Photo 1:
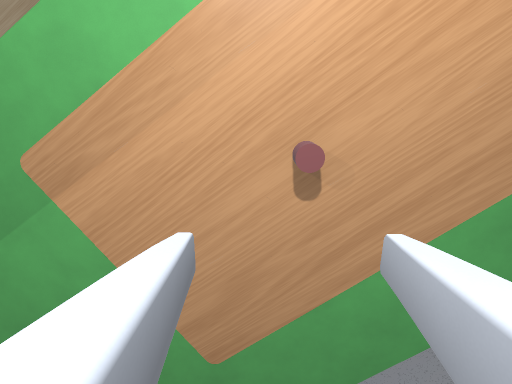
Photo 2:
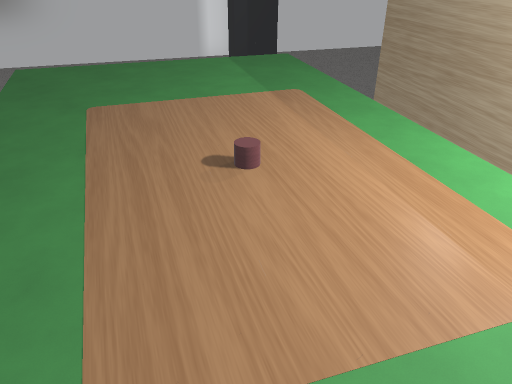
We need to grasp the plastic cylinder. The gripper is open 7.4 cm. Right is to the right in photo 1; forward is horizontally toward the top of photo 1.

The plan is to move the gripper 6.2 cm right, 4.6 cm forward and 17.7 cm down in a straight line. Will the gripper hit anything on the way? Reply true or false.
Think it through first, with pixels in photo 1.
Path of the gripper's tip: [288, 252] to [335, 117]
Height above the table: 19.6 cm to 1.9 cm
Nothing is in the way.
Answer: false
